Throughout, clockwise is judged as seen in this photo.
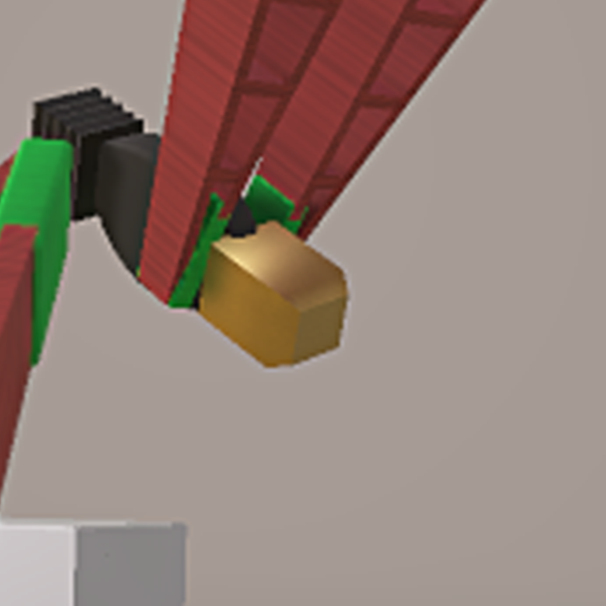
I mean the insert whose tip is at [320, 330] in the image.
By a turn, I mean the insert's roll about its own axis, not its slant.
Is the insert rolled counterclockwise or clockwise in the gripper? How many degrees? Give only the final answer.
17 deg counterclockwise
